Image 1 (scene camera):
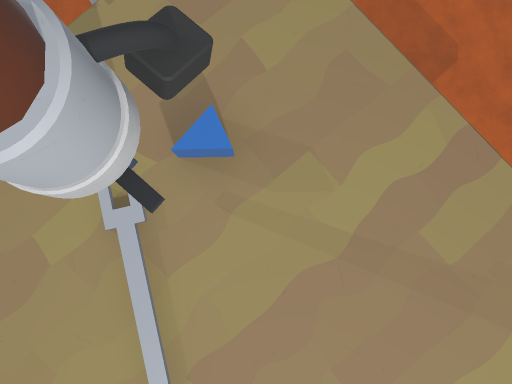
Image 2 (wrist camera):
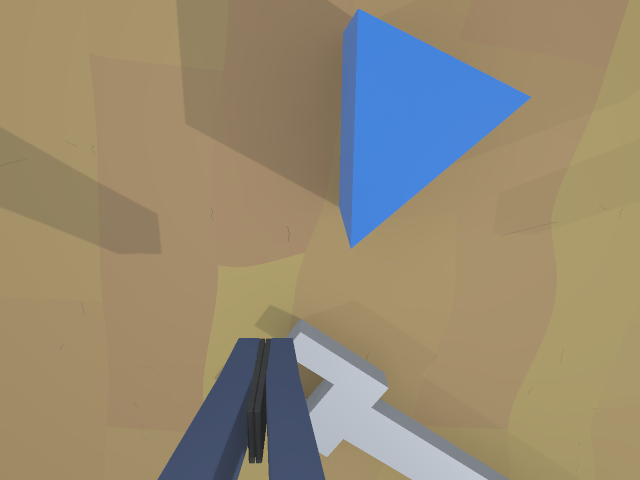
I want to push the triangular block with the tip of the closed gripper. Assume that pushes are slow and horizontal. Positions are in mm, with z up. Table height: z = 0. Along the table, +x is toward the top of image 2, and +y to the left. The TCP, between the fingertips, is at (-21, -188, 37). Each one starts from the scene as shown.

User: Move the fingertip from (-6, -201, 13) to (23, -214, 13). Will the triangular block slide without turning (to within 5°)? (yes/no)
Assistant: yes

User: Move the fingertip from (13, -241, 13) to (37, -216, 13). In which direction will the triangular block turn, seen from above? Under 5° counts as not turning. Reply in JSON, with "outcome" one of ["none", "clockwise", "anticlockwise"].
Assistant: {"outcome": "clockwise"}

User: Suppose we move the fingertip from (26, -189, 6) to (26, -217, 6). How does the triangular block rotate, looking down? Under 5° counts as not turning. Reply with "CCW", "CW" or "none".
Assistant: CCW

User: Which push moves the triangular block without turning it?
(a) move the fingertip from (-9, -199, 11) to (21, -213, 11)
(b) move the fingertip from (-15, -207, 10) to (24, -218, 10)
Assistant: (a)

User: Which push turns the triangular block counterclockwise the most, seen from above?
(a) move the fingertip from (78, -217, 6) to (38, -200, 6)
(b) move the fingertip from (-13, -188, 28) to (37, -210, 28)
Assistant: (a)

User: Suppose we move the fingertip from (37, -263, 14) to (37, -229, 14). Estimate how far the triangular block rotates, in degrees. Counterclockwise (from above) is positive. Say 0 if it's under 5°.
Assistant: 19

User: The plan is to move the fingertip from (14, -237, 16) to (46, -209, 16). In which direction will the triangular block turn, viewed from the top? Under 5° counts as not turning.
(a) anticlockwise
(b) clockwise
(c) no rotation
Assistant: b

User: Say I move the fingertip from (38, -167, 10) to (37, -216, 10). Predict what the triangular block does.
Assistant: It slides along with almost no turn.
